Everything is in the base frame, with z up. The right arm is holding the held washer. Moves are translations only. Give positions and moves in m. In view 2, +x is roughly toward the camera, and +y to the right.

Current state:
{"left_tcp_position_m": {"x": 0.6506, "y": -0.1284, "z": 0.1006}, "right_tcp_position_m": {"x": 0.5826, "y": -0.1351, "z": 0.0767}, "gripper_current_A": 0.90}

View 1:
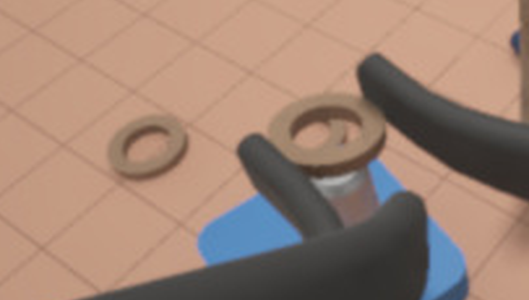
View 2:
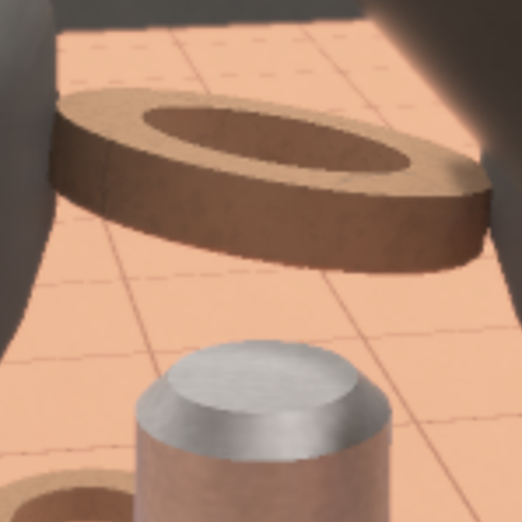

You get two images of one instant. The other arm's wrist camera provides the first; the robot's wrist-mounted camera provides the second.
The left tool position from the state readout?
{"x": 0.6506, "y": -0.1284, "z": 0.1006}
